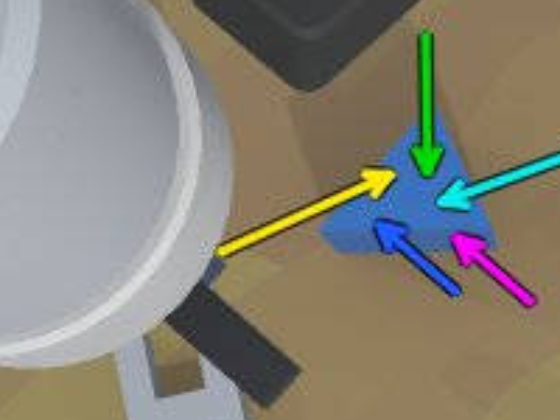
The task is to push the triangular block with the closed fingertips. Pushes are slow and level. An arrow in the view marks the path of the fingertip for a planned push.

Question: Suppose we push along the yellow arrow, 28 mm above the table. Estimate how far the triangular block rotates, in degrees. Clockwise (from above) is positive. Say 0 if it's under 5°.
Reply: 0
